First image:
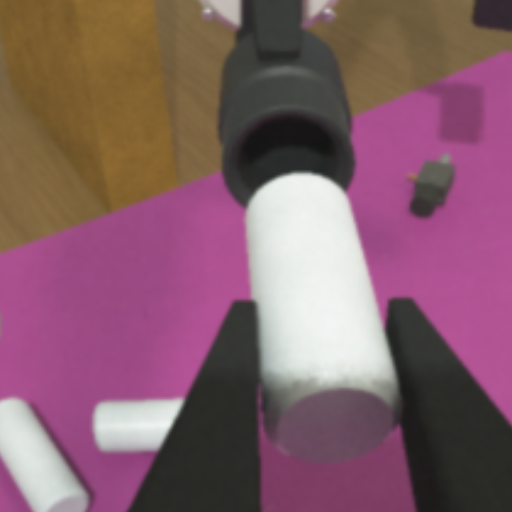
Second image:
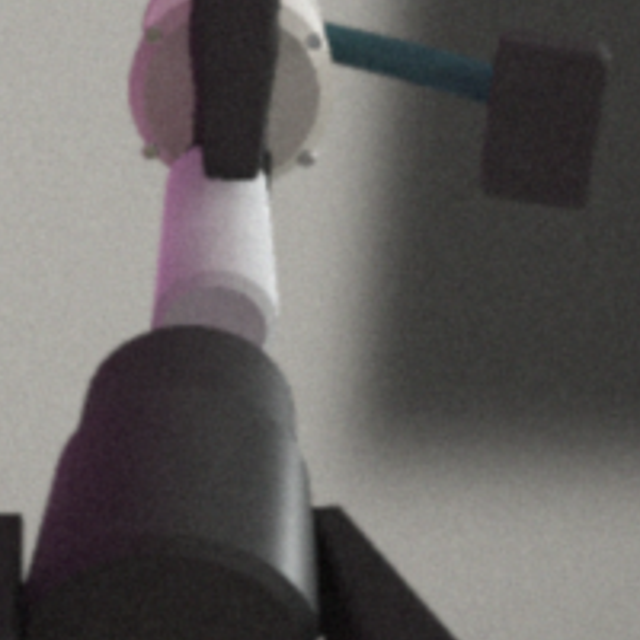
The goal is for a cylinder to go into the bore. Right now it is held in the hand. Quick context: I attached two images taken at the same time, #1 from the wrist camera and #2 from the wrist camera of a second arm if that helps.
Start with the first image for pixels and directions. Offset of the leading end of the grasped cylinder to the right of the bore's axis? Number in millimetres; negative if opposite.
1.0
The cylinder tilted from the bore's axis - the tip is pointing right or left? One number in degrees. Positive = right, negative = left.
-2
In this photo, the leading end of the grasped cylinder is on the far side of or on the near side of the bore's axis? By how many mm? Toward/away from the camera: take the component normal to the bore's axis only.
near side, 3.0 mm
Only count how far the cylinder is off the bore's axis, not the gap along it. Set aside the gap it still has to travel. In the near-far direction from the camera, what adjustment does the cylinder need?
Move it farther from the camera.
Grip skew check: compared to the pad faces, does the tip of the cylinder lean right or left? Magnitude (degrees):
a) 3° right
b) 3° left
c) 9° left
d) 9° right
b
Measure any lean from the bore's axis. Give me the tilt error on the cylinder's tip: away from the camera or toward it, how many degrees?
Toward the camera, 2°
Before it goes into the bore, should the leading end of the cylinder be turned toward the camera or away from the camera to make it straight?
away
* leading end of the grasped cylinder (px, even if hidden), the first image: (297, 213)
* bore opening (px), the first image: (288, 166)
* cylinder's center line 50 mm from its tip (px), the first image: (327, 382)
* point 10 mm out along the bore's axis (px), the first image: (290, 188)
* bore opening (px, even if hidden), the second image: (189, 414)
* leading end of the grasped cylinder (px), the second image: (214, 331)
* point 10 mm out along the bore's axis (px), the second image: (192, 380)
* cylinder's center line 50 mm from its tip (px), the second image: (215, 206)
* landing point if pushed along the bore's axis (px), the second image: (209, 412)
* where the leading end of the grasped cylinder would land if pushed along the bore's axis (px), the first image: (291, 155)
